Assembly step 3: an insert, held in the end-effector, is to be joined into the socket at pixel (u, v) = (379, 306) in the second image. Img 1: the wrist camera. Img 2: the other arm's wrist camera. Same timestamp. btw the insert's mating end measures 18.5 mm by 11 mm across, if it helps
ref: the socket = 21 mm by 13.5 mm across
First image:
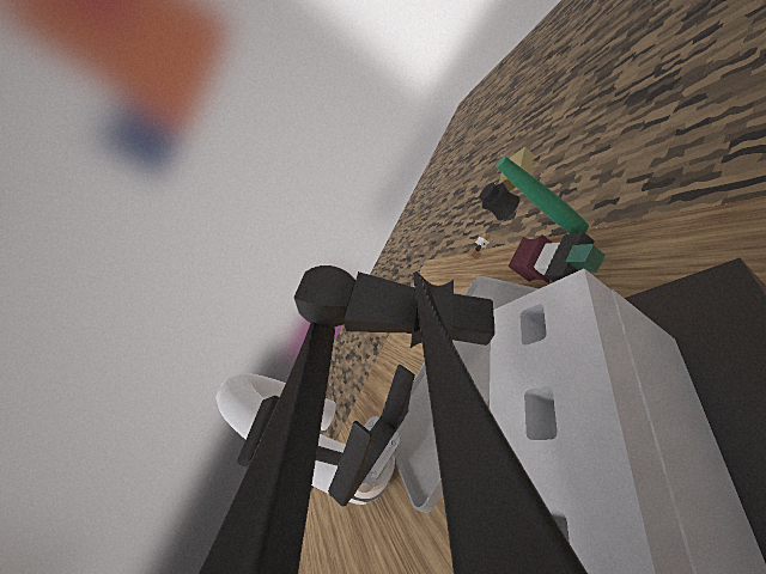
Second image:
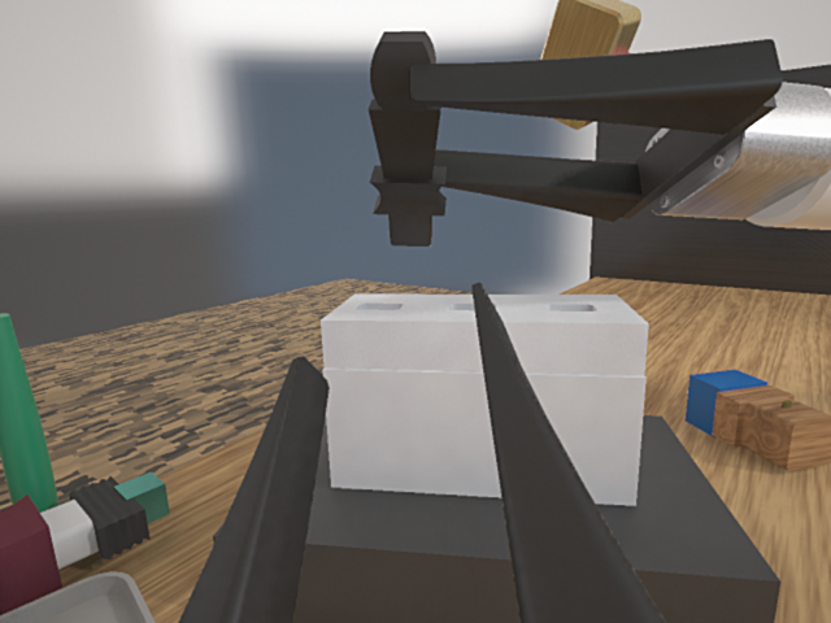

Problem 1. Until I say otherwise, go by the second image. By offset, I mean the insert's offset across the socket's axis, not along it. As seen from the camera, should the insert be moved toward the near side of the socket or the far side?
far
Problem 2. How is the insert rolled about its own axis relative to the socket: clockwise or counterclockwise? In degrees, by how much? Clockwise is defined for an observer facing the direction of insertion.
2 deg counterclockwise
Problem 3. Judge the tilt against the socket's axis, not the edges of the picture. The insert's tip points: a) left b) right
b
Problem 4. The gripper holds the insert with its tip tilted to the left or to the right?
The tip is tilted to the right.
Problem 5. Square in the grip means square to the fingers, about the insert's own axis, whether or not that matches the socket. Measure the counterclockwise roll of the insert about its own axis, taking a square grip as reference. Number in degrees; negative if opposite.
-25
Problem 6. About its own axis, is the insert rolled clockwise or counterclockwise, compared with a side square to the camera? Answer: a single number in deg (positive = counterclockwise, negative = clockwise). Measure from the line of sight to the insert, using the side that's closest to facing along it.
-7
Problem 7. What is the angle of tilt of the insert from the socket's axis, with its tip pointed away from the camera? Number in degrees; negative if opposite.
30
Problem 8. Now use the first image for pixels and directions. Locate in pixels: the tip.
[489, 322]
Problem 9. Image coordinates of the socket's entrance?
[532, 324]
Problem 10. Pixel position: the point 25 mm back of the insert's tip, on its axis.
[432, 313]
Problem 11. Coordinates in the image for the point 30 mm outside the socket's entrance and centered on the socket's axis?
[489, 296]
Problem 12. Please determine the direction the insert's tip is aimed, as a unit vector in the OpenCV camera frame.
[0.99, 0.15, -0.07]
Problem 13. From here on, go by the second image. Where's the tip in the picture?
[411, 239]
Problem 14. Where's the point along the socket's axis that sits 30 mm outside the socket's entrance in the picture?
[376, 242]
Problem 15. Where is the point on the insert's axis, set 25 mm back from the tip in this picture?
[409, 190]
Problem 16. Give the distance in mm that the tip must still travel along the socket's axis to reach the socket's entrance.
31.0 mm
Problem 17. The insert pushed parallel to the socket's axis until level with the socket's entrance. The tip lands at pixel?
[413, 305]
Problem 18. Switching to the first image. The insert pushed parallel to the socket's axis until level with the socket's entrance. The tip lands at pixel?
[537, 351]
